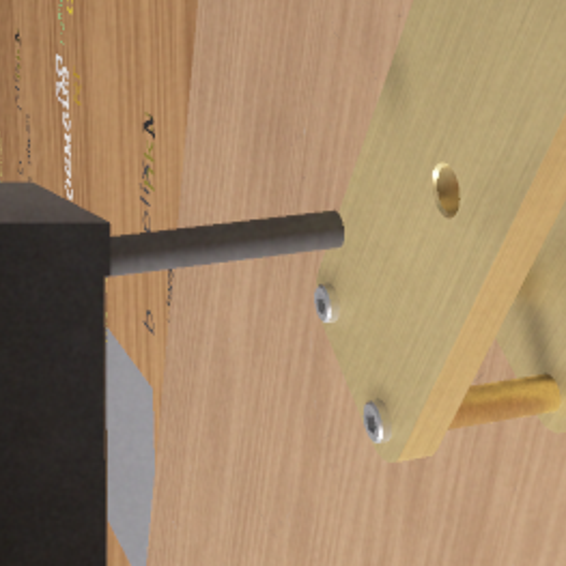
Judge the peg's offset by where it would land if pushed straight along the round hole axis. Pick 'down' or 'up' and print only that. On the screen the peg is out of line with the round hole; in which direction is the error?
down
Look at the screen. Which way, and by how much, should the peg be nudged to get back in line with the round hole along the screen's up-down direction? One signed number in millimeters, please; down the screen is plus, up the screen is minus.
-3.0 mm
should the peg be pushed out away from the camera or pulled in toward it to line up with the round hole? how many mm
pulled in toward the camera, 7.4 mm
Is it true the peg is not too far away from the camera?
No
